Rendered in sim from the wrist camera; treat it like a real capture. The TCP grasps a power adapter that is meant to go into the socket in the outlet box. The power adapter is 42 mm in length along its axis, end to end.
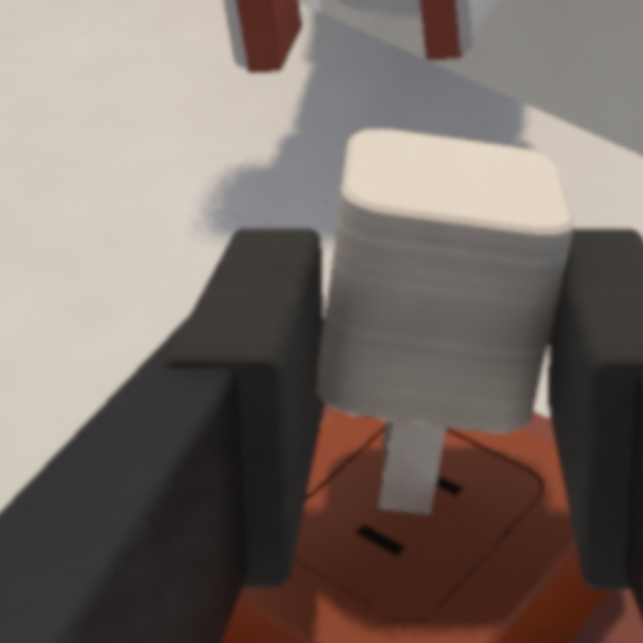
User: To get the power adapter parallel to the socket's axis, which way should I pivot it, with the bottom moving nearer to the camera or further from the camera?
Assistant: Further
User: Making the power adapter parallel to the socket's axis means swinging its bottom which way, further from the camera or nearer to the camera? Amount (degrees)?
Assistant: 12 deg further
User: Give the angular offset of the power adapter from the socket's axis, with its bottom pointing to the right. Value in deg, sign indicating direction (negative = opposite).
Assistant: -9
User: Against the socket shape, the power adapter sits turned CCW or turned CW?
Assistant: CCW
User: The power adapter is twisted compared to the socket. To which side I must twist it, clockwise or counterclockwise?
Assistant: Clockwise
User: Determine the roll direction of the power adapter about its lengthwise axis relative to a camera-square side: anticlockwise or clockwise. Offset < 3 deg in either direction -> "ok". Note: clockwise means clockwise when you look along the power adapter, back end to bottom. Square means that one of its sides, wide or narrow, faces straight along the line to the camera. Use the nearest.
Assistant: Anticlockwise
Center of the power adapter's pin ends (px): [404, 481]
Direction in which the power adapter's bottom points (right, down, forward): [-0.15, 0.89, 0.42]
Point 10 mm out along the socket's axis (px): [409, 454]
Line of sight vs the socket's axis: 43 deg
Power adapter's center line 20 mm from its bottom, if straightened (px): [402, 361]
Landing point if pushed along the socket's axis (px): [405, 506]
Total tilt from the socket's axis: 15 deg
